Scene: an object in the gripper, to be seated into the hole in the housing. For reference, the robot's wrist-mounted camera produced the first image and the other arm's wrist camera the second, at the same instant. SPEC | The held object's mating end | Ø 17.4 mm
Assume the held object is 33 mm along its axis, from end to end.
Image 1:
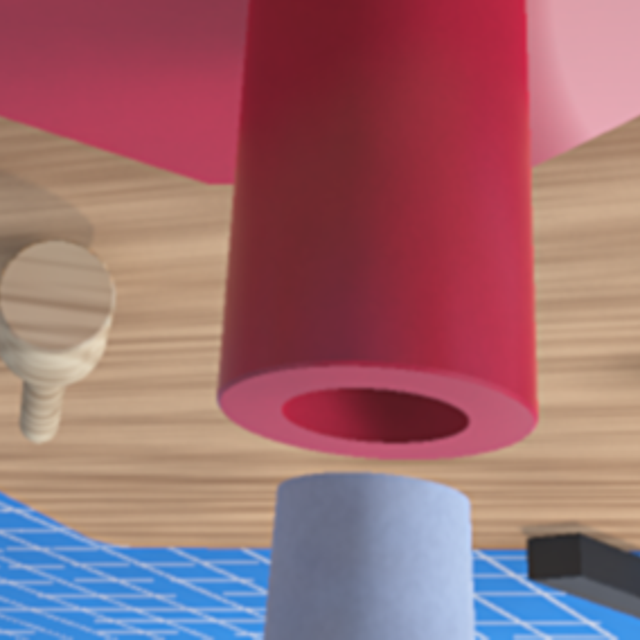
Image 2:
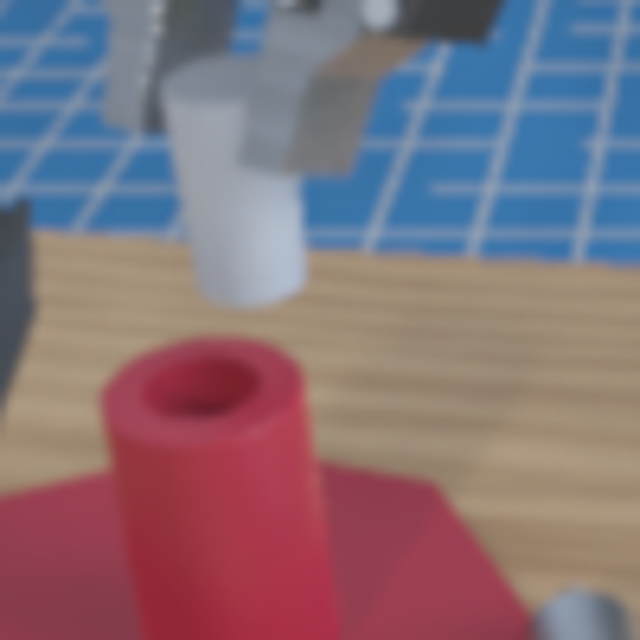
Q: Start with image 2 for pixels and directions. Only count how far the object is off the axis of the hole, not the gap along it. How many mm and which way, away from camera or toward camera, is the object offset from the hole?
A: 11 mm away from the camera.

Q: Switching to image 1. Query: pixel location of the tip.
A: x=372, y=497

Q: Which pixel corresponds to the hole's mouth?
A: x=374, y=417

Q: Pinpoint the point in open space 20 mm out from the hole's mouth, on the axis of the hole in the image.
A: x=368, y=637

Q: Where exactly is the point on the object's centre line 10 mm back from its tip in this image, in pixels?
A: x=368, y=622

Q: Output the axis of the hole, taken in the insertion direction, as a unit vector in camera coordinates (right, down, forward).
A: [0.10, -0.85, 0.52]

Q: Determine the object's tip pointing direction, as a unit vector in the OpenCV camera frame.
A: [0.10, -0.85, 0.52]

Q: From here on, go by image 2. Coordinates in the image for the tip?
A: x=251, y=279

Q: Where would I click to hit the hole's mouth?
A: x=201, y=387

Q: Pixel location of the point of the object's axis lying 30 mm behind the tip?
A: x=226, y=96

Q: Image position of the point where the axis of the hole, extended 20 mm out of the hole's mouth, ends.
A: x=182, y=269

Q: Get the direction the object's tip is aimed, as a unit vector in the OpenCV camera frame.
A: [0.08, 0.93, 0.36]

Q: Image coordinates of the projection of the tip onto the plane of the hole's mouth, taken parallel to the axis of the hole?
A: x=260, y=343

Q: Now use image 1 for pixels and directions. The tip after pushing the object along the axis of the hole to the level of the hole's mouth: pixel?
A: x=375, y=369
